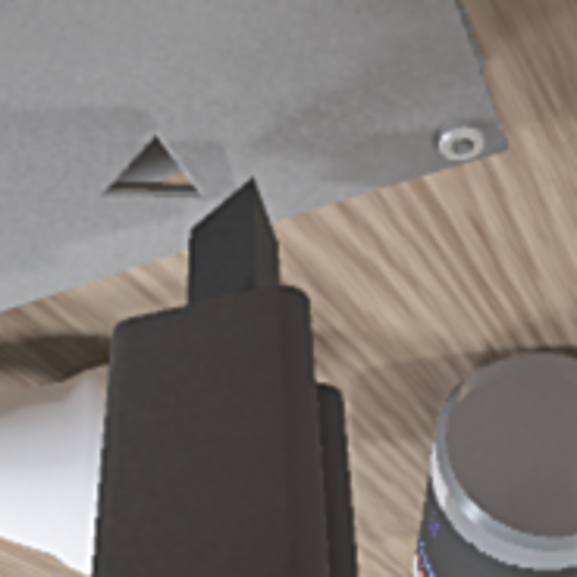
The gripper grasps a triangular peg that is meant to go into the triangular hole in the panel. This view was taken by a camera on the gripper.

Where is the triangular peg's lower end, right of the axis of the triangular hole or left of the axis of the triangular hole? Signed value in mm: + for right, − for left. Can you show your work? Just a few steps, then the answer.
Leading end at (240, 215), triangular hole at (154, 175)
Gap along the axis ≈ 7.9 mm
Pushed straight in, it lands at (238, 170)
Its miss has a component of 84.2 px right
Scale that way ≈ 7.53 px/mm
Offset = 84.2 / 7.53 = 11.2 mm
Answer: 11.2

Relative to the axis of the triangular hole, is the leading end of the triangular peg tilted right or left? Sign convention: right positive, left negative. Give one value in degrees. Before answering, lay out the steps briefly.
Leading end at (240, 215)
10 mm back along its center line: (241, 268)
If it were straight, that would be at (243, 277)
The difference has a component of 2.8 px left
At about 8.22 px/mm, that's 2.8 / 8.22 = 0.3 mm
Its tail end leans asin(0.3 / 10) = 2° that way, so its leading end points right
Answer: 2

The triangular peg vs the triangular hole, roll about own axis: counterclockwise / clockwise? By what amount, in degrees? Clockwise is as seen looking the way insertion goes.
8° clockwise

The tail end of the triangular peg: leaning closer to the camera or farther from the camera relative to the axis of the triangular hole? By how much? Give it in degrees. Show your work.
Leading end at (240, 215)
10 mm back along its center line: (241, 268)
If it were straight, that would be at (243, 277)
The difference has a component of 8.0 px closer to the camera
At about 4.99 px/mm, that's 8.0 / 4.99 = 1.6 mm
Its tail end leans asin(1.6 / 10) = 9° that way, so its leading end points farther from the camera
Answer: 9° closer
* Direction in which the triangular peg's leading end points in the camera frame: [-0.01, -0.75, 0.66]
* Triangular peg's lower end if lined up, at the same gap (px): (153, 221)
